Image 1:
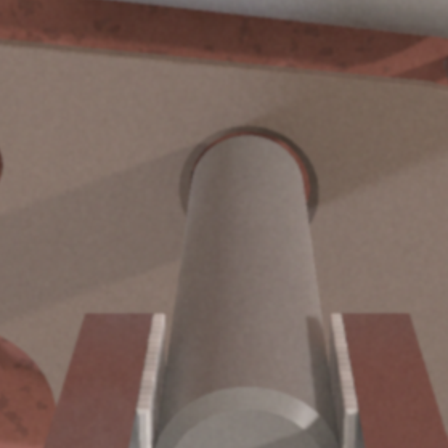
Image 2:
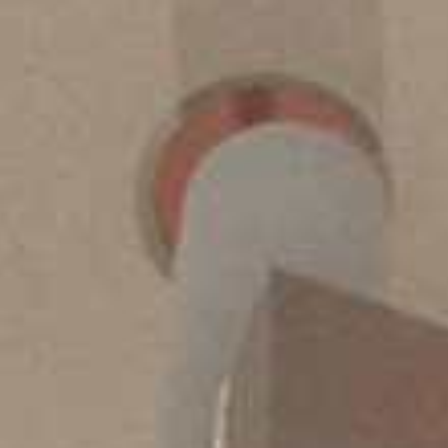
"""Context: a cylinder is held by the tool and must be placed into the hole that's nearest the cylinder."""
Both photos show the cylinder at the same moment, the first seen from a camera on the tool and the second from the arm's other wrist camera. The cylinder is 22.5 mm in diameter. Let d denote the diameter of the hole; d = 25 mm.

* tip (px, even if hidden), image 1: [247, 185]
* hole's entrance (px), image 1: [248, 191]
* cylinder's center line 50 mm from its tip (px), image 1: [247, 297]
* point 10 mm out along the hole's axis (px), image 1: [244, 211]
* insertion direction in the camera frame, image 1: [0.09, -0.32, 0.94]
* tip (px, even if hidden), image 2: [285, 213]
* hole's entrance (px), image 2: [263, 199]
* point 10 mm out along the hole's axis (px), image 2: [262, 223]
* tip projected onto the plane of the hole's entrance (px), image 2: [285, 206]
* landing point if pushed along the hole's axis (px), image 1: [248, 180]
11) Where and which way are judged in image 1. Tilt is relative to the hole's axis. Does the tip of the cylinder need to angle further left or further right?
Further right
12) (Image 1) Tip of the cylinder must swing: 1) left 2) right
2
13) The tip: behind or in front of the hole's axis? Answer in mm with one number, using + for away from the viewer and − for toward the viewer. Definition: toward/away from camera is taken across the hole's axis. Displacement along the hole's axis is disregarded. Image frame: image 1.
-2.5
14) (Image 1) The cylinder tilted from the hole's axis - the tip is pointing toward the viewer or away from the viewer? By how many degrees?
away, 3 degrees
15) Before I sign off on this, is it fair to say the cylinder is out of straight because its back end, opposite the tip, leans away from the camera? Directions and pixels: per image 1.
No
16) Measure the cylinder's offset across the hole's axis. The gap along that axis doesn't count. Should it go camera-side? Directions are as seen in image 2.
Yes.
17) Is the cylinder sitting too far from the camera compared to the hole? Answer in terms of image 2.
Yes
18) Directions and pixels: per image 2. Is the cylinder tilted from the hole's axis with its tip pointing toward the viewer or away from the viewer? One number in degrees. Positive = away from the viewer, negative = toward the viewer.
-5
